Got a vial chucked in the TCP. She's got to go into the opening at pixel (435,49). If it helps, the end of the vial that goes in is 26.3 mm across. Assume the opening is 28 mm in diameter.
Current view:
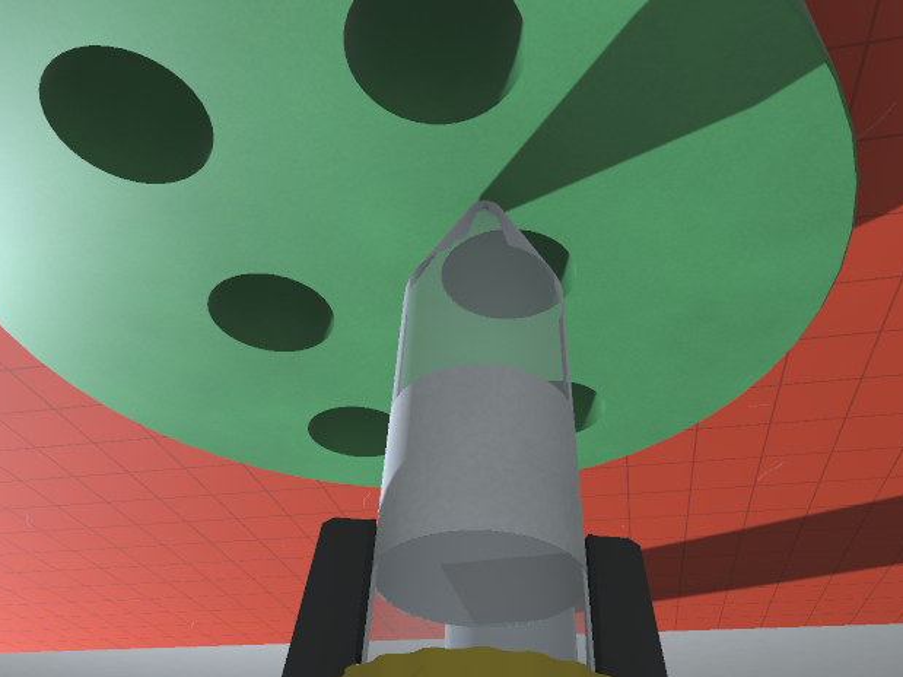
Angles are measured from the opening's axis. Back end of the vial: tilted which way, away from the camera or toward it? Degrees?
Toward the camera, 6°
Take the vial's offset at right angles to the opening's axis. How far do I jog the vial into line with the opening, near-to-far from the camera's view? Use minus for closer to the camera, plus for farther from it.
-32.8 mm
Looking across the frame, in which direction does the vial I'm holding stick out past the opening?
To the right.
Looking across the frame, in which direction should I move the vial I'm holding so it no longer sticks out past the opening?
To the left.
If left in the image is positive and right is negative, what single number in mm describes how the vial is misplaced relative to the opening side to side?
-9.2 mm
